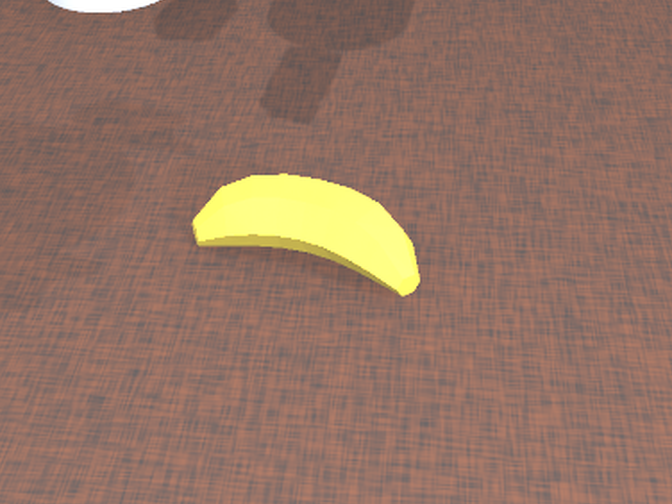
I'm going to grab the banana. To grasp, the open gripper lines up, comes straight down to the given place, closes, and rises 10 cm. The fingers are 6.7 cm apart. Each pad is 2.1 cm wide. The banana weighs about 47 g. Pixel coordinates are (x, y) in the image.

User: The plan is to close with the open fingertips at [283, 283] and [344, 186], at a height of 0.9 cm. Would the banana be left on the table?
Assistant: No
